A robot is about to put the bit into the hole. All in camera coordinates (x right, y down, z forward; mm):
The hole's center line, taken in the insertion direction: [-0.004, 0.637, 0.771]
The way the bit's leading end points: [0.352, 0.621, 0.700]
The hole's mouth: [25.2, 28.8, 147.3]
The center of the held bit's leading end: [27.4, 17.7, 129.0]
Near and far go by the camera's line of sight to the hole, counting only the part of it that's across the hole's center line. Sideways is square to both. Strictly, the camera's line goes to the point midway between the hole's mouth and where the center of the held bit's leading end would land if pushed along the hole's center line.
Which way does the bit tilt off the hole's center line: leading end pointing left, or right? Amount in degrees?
20 degrees right
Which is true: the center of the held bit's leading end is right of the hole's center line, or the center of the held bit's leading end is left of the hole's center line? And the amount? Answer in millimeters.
3.2 mm right
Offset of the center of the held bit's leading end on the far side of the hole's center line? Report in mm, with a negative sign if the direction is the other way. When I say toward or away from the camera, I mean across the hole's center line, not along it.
-2.1
